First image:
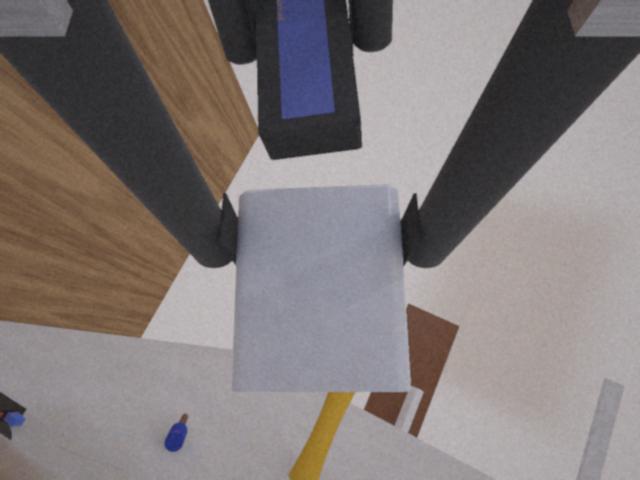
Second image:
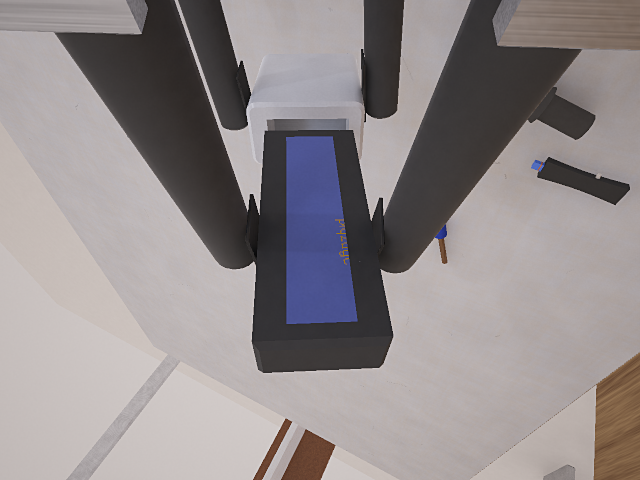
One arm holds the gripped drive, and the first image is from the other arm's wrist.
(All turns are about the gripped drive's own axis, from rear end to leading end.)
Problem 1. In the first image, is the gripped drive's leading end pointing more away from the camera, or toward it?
toward
